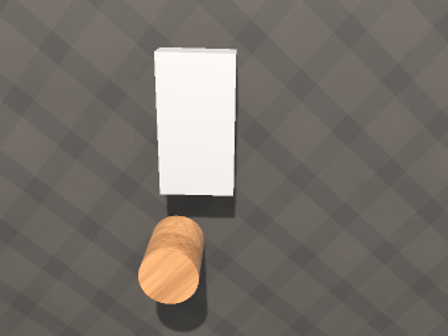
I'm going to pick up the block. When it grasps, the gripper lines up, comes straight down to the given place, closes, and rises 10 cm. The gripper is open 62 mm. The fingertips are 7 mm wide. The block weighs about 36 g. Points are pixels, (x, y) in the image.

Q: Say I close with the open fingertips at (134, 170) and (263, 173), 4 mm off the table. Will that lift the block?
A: Yes.
